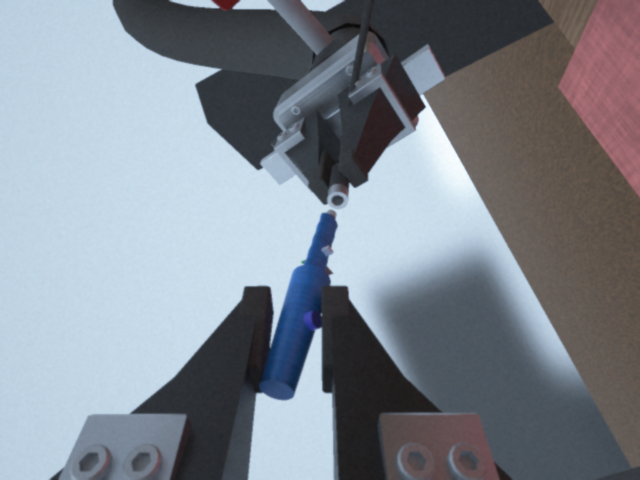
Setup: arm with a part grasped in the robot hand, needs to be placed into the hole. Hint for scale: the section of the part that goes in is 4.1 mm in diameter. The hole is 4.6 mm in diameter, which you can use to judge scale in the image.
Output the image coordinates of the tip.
(331, 213)
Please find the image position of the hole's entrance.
(337, 200)
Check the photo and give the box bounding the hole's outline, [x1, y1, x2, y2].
[331, 195, 343, 205]
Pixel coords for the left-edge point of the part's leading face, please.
(325, 212)
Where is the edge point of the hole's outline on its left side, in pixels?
(331, 200)
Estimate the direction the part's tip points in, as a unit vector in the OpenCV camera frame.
[0.20, -0.62, 0.76]
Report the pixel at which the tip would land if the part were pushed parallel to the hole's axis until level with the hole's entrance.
(333, 200)
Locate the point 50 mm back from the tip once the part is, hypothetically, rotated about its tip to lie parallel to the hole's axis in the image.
(317, 324)
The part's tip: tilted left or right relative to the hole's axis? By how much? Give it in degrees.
Right, 6.1°
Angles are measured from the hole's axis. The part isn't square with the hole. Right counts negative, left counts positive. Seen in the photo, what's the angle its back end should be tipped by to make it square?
-6.1°
